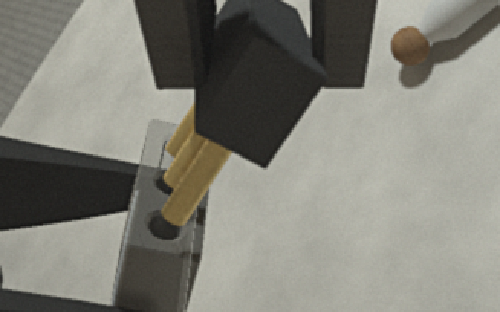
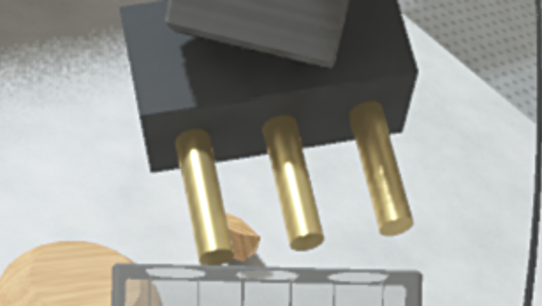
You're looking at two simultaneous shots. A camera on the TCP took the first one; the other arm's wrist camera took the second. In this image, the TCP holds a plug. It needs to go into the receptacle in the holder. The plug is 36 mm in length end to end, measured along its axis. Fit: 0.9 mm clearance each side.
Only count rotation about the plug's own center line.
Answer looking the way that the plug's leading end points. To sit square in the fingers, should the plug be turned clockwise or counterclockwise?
clockwise
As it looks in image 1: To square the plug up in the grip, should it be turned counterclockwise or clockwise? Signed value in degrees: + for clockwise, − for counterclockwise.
+9
